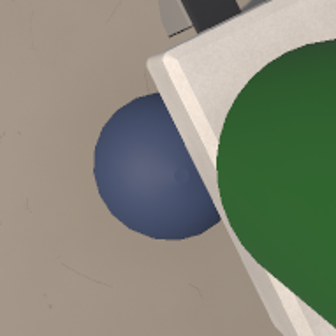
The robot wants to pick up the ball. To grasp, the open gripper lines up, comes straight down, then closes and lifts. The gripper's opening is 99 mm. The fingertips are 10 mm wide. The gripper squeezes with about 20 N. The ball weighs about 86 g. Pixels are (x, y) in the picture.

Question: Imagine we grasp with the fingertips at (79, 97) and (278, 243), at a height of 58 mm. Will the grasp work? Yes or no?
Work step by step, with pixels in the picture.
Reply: Way in: clear.
The fingers overlap it by 7 mm from their tips.
They meet a corner or a slope.
That's too steep for friction to hold.
Answer: No
